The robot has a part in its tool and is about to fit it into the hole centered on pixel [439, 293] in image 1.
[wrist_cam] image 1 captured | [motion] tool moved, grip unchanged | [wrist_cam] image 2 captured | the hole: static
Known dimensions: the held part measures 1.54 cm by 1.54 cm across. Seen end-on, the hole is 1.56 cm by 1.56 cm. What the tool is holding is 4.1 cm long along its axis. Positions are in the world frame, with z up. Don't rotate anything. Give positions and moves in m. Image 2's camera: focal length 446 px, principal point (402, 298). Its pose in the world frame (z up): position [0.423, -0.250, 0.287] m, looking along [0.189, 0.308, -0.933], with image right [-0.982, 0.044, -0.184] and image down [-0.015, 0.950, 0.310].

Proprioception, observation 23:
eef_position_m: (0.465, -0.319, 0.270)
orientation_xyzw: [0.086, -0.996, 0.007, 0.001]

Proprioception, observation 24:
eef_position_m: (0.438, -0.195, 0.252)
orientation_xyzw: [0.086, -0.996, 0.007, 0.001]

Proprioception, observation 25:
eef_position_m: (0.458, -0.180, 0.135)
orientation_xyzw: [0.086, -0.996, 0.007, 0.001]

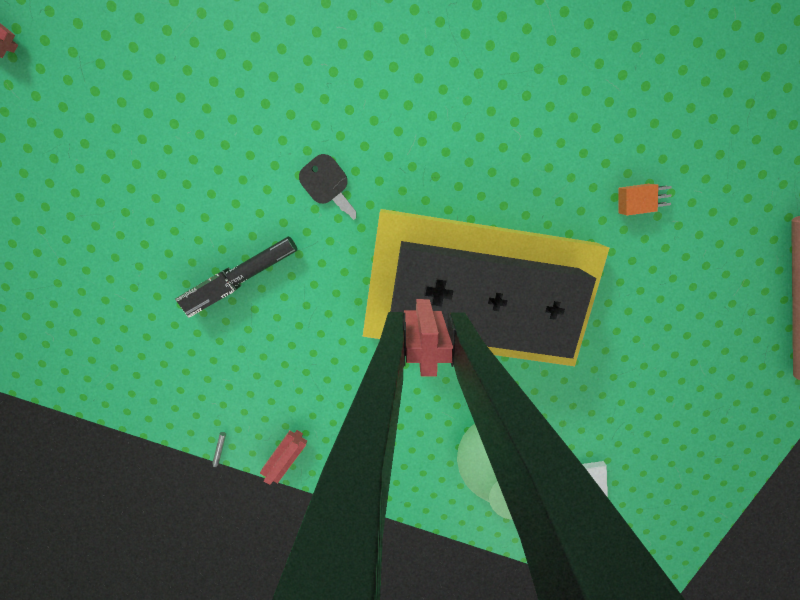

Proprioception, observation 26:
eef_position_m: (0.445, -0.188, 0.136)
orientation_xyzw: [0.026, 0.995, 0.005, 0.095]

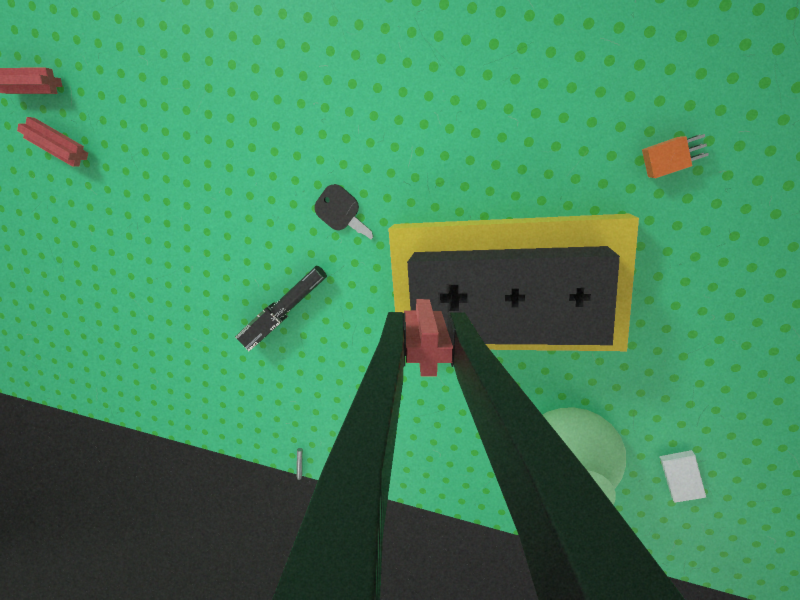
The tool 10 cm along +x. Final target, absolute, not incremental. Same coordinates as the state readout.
(0.545, -0.188, 0.136)
